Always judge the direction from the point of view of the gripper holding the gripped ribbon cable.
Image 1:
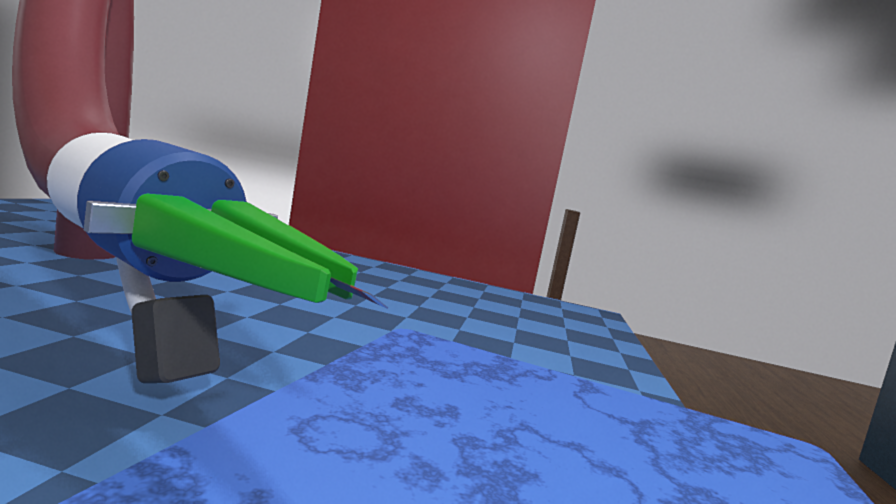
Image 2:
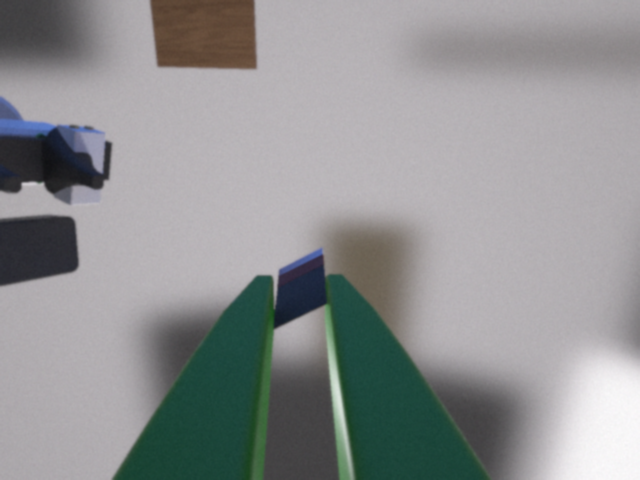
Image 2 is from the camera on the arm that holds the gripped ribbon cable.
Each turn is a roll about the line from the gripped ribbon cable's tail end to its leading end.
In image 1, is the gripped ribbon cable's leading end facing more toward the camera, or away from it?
Toward
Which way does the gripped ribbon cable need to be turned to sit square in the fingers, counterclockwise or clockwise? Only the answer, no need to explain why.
Clockwise
